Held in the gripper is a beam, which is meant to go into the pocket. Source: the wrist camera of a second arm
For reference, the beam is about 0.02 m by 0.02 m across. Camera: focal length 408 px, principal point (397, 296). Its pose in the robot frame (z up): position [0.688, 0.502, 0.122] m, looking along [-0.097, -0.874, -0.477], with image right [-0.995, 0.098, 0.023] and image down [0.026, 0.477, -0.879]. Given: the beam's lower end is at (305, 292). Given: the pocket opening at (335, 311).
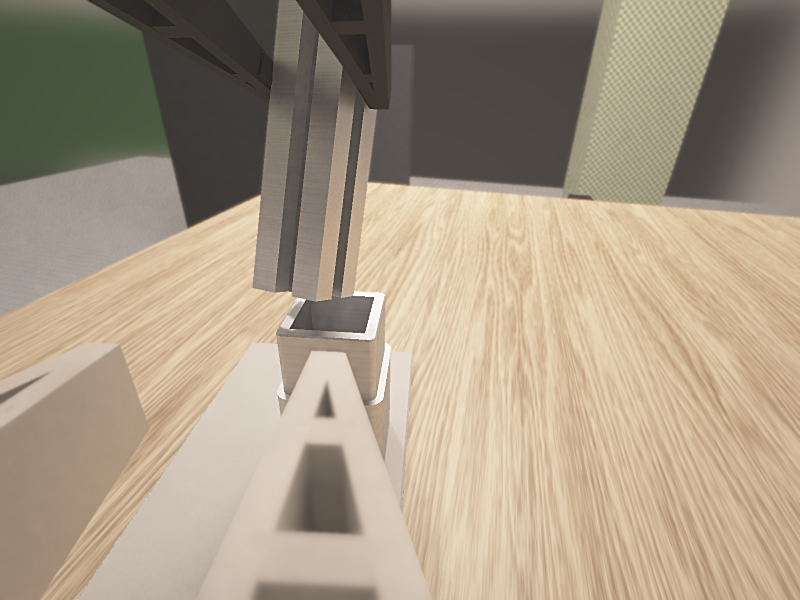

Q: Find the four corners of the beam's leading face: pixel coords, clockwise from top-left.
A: (252, 288), (297, 284), (353, 295), (315, 301)

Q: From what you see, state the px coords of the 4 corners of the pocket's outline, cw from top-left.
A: (309, 293), (374, 296), (365, 333), (289, 328)

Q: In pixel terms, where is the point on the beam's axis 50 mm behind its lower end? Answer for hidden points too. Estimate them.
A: (325, 106)

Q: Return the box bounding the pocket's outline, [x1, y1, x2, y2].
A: [289, 293, 374, 333]

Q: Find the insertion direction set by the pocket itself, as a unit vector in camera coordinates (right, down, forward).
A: [-0.02, 0.88, 0.48]

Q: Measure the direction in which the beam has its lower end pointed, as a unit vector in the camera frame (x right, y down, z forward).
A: [-0.14, 0.98, 0.13]

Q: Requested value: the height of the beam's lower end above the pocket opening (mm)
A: 7.9 mm

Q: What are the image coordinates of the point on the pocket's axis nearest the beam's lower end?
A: (333, 287)

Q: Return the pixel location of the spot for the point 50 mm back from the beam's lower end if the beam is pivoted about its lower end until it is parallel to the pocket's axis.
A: (286, 93)

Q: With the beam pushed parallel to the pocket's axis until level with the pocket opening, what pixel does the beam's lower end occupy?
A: (307, 316)

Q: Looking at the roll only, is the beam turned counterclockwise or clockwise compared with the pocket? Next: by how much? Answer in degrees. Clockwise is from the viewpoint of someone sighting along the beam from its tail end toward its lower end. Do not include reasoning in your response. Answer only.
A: clockwise, 19.2 deg

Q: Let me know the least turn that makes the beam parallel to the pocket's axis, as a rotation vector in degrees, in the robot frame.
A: [-20, 9, 0]

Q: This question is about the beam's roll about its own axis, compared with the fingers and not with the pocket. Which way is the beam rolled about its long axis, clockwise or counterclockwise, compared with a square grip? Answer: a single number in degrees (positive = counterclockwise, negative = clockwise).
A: -8.9

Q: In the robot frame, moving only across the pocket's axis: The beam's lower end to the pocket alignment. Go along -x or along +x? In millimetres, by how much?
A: -x, 7.8 mm

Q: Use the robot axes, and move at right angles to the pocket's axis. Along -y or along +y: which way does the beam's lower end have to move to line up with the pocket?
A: -y

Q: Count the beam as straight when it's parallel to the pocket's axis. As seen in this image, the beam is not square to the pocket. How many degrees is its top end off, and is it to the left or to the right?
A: 10.7 degrees, to the right

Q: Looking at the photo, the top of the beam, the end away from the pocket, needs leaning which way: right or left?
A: left

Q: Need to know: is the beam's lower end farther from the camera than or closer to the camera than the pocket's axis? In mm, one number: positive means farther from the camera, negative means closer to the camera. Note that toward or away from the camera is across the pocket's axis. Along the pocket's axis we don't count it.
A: -1.4

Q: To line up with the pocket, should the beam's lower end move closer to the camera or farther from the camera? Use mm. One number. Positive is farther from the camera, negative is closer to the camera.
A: +1.4

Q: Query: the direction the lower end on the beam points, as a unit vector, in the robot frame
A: [0.15, 0.34, -0.93]

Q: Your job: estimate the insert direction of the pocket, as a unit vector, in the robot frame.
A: [0.00, 0.00, -1.00]

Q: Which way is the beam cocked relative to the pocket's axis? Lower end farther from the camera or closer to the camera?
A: closer

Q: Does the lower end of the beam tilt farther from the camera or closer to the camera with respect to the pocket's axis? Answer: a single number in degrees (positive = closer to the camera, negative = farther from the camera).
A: +19.2
